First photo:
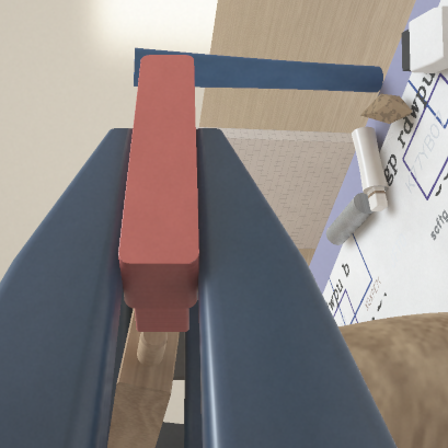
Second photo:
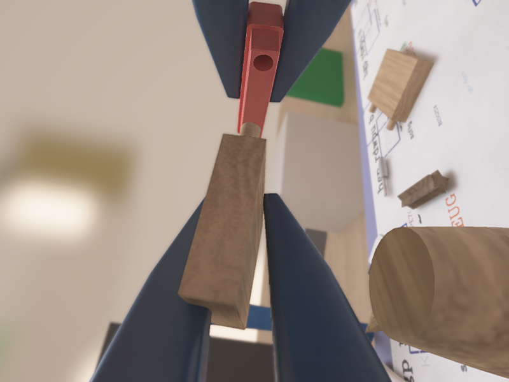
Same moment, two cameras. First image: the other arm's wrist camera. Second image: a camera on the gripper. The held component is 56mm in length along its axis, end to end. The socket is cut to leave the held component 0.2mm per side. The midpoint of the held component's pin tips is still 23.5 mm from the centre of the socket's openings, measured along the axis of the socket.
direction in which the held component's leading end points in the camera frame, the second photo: [0.17, -0.86, 0.48]
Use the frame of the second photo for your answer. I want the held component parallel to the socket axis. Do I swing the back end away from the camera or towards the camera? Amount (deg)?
1 degree away
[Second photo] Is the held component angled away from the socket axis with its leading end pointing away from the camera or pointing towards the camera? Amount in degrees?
1 degree away
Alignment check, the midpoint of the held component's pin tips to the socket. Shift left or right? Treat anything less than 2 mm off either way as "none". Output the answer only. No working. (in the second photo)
none
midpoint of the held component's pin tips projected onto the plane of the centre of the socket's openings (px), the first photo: (167, 192)
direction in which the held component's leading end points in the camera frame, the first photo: [0.15, -0.77, -0.62]
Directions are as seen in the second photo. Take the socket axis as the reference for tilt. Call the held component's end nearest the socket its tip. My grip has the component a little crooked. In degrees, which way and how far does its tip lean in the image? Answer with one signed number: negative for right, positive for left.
-8°
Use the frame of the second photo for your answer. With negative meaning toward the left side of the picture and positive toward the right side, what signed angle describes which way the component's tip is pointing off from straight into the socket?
+8°
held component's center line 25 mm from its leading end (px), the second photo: (240, 225)
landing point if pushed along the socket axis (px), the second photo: (253, 121)
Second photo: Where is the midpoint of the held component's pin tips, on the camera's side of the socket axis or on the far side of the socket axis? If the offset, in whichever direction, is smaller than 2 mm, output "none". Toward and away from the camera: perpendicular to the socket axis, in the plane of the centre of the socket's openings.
far side
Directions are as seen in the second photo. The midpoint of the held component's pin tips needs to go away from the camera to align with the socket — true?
no
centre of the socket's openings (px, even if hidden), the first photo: (166, 214)
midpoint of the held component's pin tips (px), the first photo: (169, 251)
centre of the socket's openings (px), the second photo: (255, 110)
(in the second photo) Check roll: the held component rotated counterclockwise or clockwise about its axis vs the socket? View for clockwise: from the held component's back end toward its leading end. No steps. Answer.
counterclockwise
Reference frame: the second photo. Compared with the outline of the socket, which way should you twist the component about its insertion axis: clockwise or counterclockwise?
Twist it clockwise.
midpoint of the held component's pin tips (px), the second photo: (252, 167)
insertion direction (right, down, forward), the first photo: [0.00, -0.77, -0.64]
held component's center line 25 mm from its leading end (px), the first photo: (158, 302)
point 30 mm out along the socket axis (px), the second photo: (253, 173)
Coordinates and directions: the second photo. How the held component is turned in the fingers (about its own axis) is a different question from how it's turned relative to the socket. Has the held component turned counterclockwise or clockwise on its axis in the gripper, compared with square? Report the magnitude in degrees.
0 degrees
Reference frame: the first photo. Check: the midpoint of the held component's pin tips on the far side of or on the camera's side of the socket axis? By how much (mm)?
6.7 mm to the far side
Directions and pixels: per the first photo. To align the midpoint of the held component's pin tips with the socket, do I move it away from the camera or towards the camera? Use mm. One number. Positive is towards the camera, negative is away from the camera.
6.7
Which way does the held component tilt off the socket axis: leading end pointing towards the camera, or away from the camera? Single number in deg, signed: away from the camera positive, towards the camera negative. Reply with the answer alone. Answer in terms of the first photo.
0
